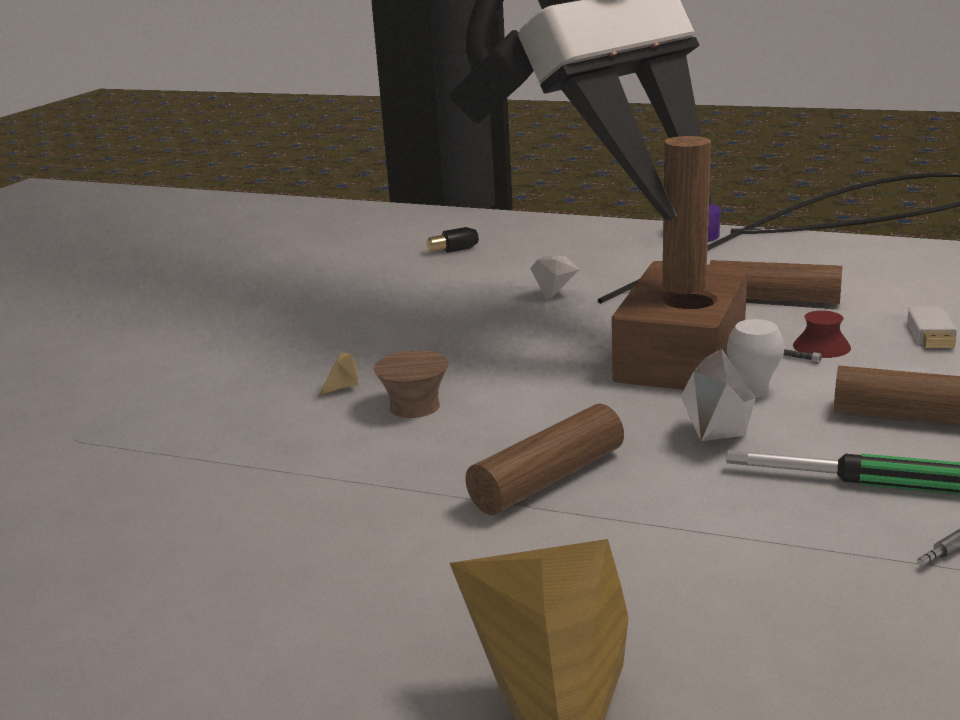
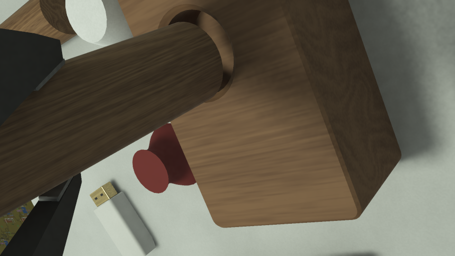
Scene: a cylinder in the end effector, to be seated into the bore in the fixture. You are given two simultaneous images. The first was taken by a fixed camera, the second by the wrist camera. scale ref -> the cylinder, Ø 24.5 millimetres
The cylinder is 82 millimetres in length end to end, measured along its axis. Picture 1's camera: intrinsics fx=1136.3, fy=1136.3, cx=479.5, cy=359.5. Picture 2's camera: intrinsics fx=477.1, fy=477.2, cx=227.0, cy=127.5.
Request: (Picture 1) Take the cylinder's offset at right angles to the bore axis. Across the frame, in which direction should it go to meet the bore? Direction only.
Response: right

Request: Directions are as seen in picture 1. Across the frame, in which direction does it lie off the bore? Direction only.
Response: left

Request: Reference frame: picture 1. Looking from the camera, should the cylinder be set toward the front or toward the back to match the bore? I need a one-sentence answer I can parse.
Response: It should be set toward the front.

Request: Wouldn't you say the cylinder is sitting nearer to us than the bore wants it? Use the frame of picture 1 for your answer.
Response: No

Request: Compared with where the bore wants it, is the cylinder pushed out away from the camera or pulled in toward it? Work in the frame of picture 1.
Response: Pushed out
